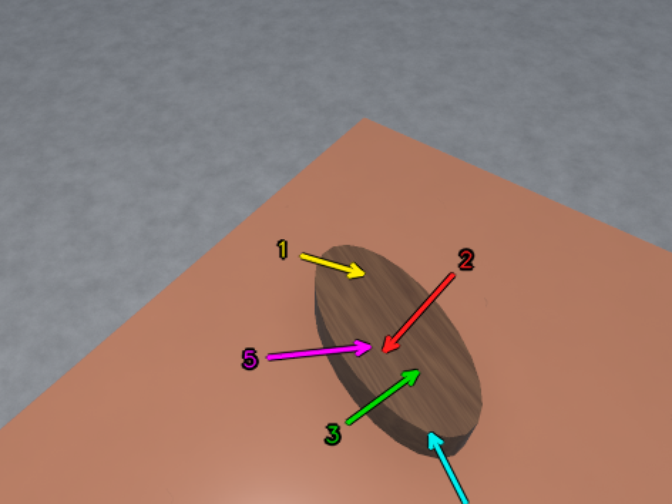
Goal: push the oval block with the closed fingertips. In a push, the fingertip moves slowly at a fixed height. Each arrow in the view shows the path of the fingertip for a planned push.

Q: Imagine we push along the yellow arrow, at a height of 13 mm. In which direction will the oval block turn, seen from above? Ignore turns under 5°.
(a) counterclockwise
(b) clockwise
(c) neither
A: b
